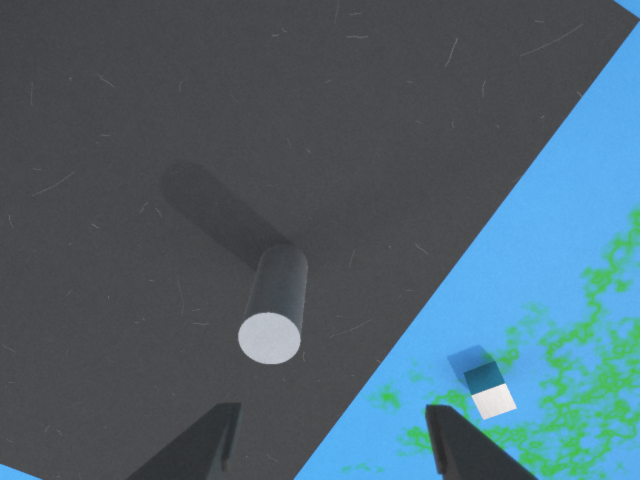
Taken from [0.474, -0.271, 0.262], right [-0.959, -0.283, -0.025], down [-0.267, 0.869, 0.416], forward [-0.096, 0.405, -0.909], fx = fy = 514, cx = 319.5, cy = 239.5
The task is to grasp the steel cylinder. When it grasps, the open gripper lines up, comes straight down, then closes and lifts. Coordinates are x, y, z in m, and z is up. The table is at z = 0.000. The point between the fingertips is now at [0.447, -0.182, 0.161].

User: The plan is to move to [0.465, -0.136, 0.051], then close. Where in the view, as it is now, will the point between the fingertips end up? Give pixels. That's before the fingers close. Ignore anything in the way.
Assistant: [269, 307]

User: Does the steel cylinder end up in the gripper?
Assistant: Yes.
